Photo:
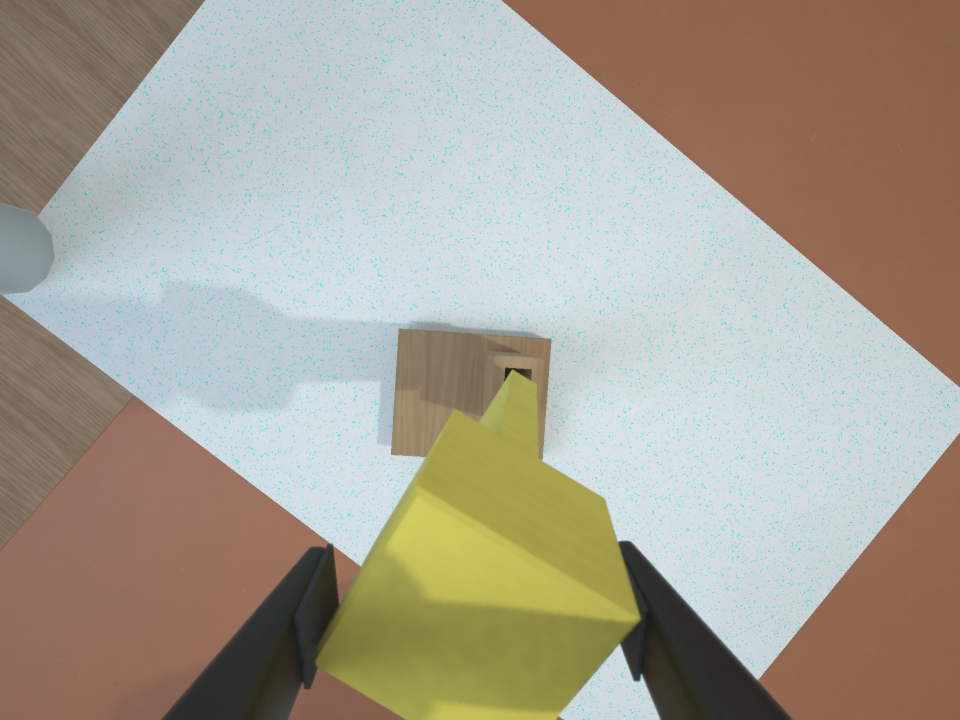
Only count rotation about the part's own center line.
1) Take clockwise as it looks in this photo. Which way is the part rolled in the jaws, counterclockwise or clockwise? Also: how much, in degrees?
31° clockwise
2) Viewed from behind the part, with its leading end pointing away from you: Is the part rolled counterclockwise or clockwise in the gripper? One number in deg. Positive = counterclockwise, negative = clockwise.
-31
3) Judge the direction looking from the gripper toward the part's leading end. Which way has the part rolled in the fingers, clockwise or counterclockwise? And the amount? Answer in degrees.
31° clockwise
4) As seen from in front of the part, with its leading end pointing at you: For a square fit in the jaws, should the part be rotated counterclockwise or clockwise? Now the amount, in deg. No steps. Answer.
31° clockwise
